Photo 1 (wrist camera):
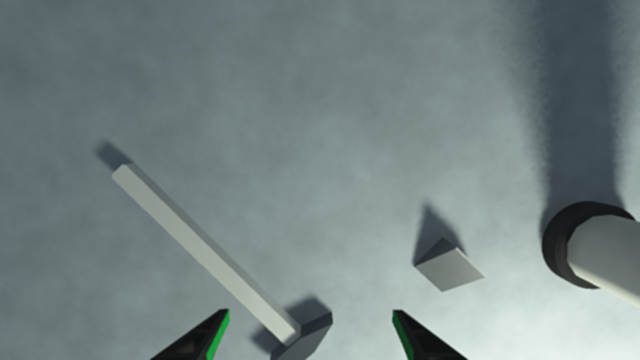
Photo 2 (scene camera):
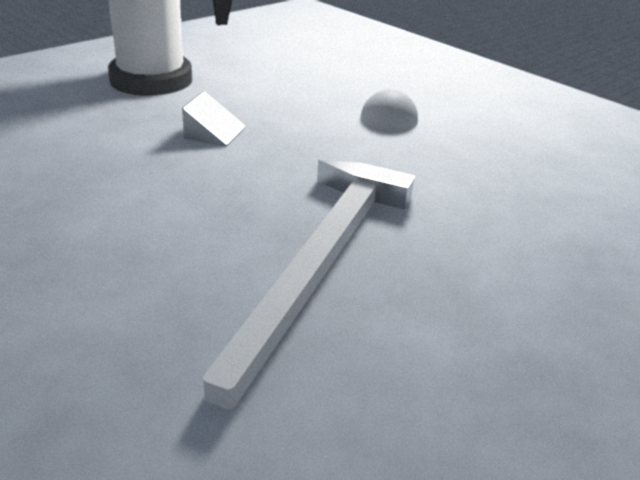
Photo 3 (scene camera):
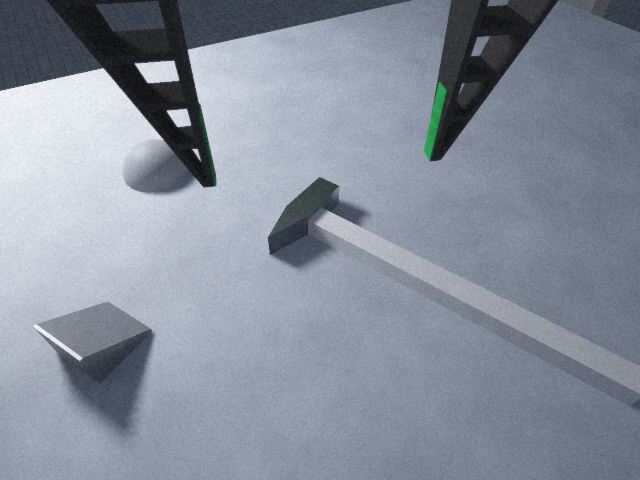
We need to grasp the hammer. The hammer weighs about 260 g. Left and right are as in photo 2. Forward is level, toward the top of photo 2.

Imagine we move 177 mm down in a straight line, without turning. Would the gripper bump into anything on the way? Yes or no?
Yes
